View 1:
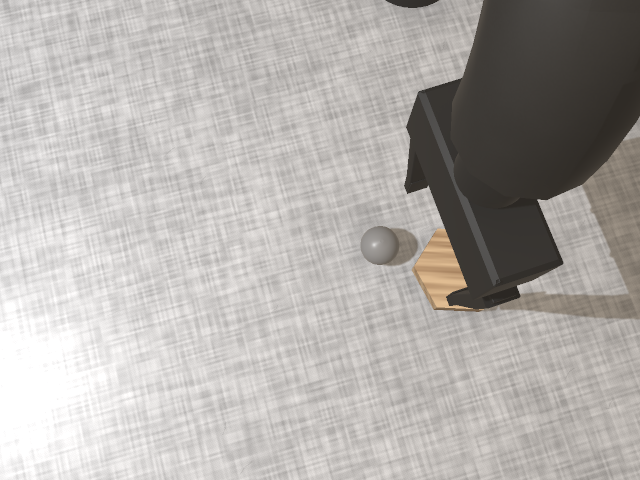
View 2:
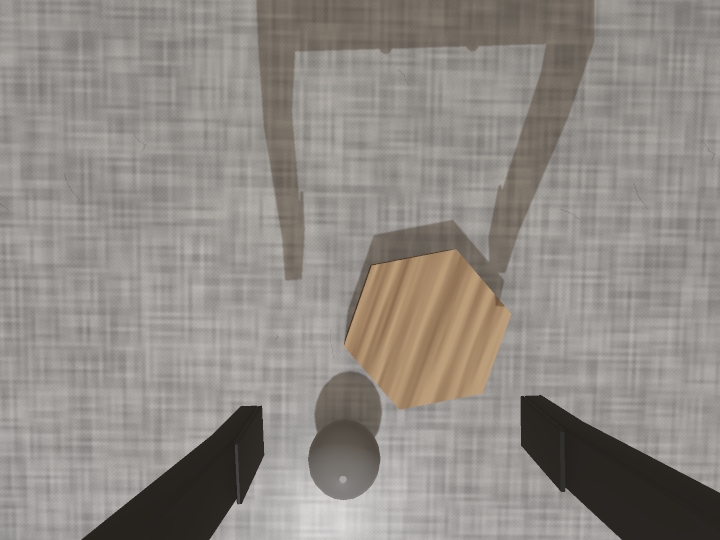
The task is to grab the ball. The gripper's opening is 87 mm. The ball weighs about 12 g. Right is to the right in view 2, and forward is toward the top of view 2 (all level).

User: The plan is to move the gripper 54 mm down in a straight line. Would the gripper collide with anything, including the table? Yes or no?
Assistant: Yes
